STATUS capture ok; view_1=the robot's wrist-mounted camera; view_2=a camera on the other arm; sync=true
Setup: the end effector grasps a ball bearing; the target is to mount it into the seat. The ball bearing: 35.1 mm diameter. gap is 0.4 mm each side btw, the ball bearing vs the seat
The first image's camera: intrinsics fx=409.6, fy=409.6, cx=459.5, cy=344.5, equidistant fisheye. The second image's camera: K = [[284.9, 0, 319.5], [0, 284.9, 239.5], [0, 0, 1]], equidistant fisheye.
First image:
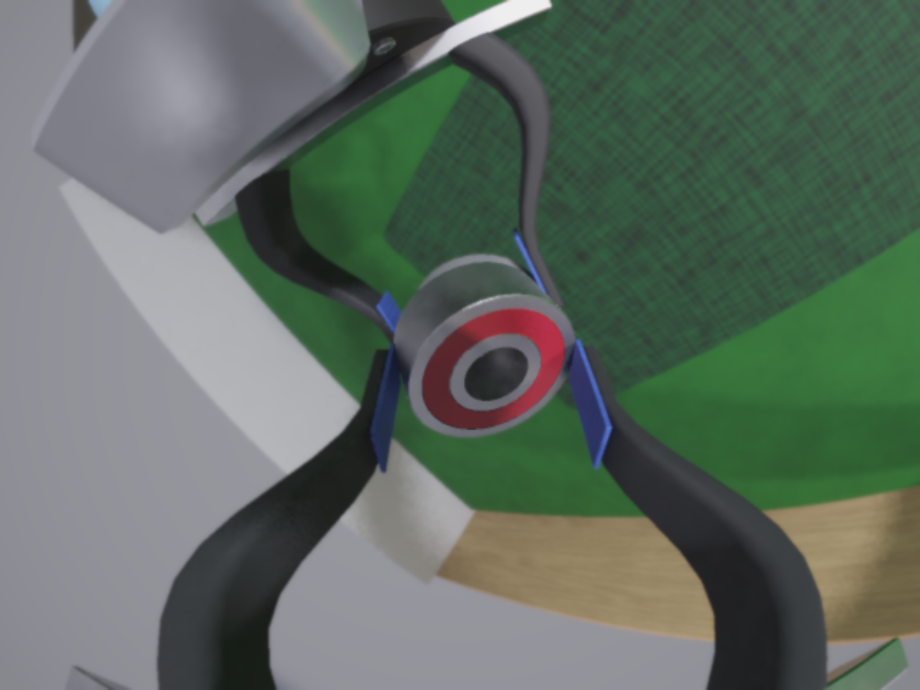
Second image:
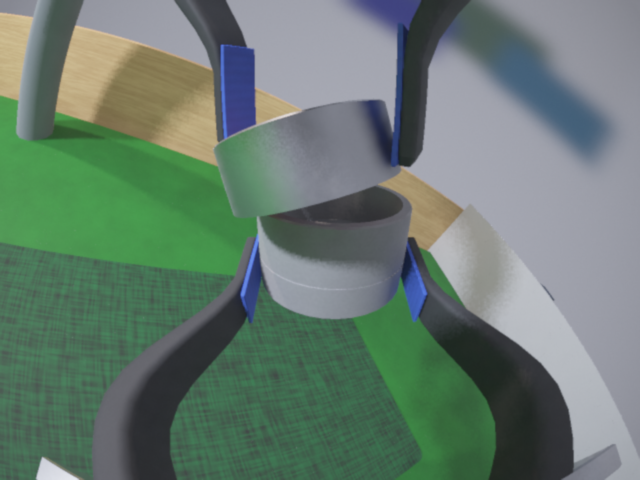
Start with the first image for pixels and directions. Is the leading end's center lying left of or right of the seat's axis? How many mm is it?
Left, 2.0 mm
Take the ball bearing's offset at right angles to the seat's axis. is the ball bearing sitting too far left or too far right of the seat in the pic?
too far left
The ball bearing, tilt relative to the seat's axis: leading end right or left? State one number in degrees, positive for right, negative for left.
-18
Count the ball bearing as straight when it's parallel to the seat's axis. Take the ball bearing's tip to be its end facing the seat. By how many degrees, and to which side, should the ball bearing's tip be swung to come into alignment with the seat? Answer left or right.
18 degrees, right
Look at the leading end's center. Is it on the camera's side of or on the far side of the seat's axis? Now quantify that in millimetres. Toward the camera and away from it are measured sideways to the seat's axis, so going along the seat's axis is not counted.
Camera's side, 15.5 mm
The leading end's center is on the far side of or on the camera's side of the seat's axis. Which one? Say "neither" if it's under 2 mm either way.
Camera's side
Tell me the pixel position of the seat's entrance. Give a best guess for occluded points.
(483, 368)
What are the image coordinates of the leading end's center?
(473, 335)
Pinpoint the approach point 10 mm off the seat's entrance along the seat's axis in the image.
(485, 397)
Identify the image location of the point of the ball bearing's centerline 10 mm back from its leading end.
(490, 363)
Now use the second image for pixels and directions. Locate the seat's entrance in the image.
(334, 196)
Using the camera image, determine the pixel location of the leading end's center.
(316, 187)
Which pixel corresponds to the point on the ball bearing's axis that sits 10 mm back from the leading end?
(303, 140)
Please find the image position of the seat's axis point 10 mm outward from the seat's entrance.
(336, 159)
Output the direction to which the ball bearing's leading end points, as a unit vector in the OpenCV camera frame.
[0.26, 0.92, 0.31]
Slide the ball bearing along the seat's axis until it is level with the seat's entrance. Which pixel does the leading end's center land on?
(315, 217)
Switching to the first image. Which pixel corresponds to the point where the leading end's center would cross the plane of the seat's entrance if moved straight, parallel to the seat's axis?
(472, 318)
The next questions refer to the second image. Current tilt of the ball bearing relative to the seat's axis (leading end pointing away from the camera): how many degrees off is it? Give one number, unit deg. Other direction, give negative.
-7
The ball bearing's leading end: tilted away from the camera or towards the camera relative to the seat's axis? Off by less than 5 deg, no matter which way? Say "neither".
Towards
